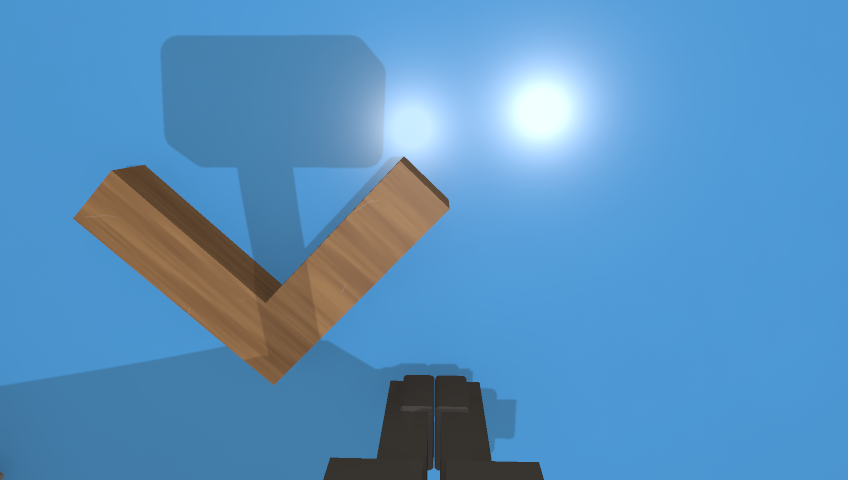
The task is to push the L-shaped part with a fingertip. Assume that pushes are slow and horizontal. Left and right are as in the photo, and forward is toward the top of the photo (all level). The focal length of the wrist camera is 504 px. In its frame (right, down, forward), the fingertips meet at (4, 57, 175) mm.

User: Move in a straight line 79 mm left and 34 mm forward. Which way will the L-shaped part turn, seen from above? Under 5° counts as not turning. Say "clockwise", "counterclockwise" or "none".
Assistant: clockwise

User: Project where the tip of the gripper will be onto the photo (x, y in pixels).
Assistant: (200, 309)

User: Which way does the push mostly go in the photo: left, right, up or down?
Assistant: left

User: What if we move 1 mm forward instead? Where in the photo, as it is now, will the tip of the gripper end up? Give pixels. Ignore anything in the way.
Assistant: (434, 400)
